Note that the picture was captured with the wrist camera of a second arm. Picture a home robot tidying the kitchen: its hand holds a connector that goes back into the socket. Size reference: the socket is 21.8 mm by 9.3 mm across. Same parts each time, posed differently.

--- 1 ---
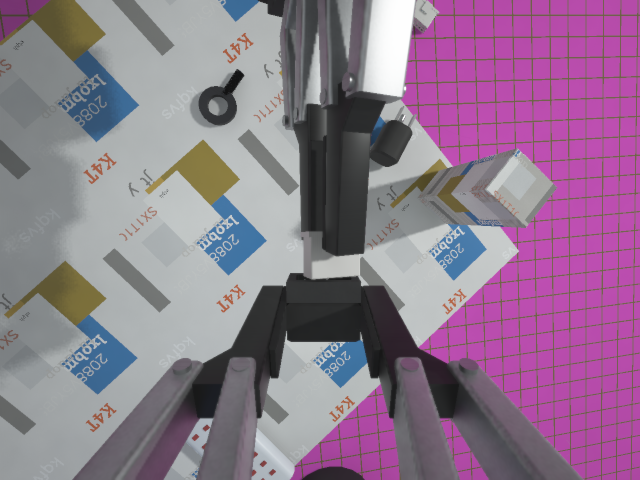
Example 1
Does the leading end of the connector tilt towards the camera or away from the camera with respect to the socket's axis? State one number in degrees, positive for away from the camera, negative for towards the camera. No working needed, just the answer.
-5
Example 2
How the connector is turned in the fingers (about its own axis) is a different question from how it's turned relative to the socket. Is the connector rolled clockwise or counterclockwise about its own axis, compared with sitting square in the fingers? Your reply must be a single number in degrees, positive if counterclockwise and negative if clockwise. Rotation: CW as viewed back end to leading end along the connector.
0
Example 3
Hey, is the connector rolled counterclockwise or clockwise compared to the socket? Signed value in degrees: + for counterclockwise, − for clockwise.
24
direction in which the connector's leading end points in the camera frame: [0.01, 1.00, 0.03]
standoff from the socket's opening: 0.8 mm

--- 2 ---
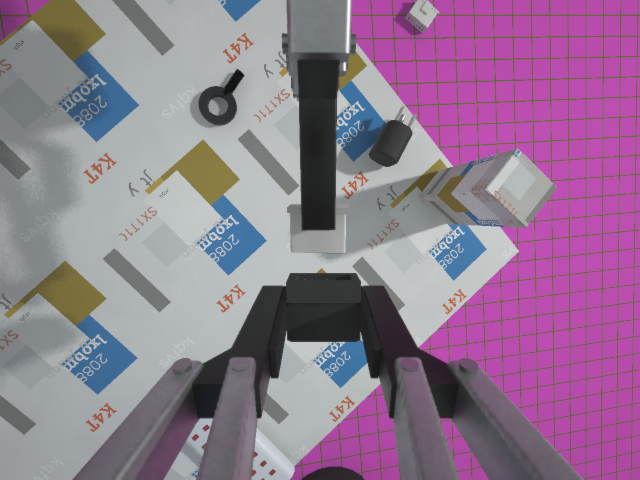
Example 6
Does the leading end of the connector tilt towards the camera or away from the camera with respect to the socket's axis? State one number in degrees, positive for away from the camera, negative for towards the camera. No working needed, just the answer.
9
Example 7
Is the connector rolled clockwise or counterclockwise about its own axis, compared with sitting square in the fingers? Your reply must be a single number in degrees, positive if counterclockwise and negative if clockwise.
-7
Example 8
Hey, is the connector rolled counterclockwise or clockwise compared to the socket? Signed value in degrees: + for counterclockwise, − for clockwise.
-5
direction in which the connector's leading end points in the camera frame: [0.00, 0.97, 0.26]
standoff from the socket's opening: 10.9 mm

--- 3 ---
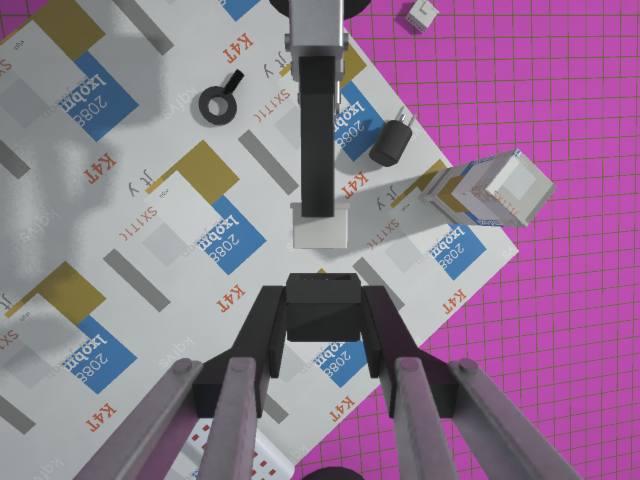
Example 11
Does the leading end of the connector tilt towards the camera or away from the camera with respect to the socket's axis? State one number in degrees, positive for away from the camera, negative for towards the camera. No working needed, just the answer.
3
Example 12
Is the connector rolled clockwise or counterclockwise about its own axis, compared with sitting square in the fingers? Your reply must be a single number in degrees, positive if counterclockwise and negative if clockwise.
0
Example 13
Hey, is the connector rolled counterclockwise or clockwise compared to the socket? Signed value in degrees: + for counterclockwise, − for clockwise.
-1
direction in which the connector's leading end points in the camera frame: [0.00, 0.99, 0.16]
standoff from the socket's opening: 11.9 mm
